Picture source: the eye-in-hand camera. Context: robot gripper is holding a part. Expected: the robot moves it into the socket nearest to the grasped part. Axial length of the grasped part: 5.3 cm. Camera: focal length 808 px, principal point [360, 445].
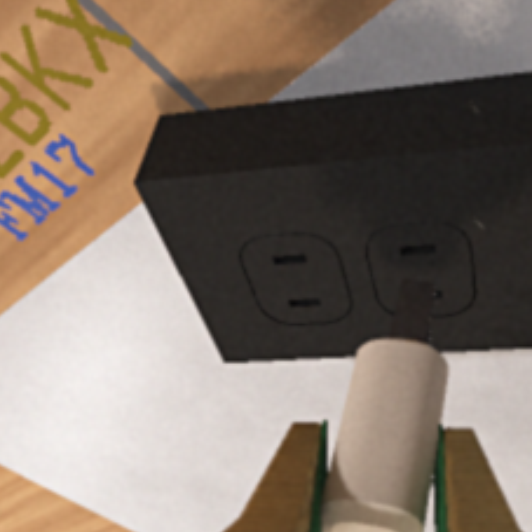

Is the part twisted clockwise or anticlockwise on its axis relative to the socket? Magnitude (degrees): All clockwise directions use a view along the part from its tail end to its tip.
11° clockwise
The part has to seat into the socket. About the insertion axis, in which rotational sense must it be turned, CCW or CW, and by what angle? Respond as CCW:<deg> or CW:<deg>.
CCW:11
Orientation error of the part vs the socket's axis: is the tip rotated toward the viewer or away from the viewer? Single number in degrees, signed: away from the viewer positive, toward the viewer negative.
-1
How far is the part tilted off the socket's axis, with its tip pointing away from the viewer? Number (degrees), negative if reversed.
-1
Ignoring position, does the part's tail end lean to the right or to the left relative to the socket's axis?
Left
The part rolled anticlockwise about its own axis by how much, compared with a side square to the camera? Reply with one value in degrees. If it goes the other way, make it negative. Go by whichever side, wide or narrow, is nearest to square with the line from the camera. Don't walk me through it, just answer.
5
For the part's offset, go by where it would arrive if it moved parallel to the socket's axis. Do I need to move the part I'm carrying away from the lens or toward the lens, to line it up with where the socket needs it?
I need to move it away from the lens.
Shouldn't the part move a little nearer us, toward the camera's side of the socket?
No
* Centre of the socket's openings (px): [422, 273]
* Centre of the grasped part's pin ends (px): [417, 305]
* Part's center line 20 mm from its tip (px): [400, 388]
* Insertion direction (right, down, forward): [0.10, -0.83, 0.55]
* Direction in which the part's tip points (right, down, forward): [0.18, -0.83, 0.53]
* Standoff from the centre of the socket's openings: 14 mm
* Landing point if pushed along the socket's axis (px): [421, 255]
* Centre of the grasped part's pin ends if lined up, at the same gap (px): [418, 322]
